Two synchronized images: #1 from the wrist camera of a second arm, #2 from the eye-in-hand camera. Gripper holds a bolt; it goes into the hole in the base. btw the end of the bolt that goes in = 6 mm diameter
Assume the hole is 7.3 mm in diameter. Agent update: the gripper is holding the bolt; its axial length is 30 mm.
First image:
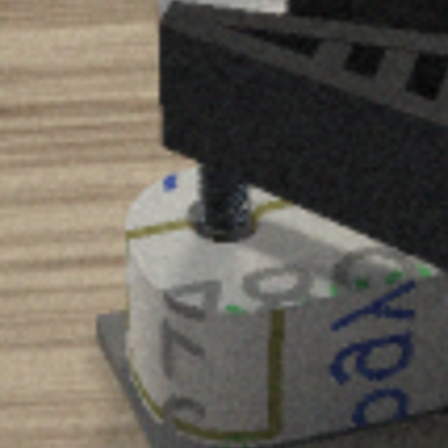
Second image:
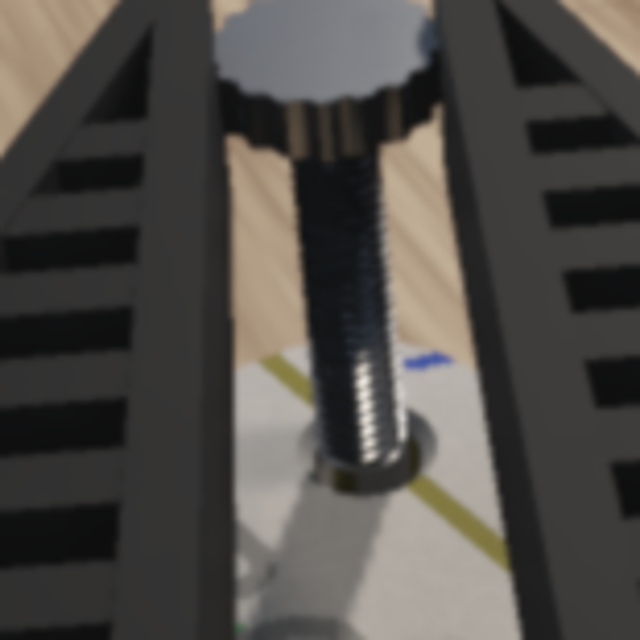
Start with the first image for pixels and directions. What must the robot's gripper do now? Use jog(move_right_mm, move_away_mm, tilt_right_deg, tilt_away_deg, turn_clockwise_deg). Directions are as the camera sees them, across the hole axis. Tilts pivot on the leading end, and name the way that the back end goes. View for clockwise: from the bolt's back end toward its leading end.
jog(0.3, 0.3, 0, 0, 0)
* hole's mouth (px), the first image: (226, 217)
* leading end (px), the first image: (223, 218)
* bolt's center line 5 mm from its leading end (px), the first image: (223, 183)
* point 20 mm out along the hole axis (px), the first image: (226, 75)
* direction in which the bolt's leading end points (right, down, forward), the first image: [0.05, 0.75, 0.65]
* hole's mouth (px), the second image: (367, 447)
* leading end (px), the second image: (361, 443)
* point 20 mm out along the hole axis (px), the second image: (344, 187)
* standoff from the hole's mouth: 0.2 mm
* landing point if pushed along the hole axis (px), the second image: (361, 445)
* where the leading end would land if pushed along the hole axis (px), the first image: (223, 219)
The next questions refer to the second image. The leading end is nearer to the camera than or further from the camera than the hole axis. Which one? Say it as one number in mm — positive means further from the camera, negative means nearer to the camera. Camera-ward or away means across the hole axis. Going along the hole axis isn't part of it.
0.2
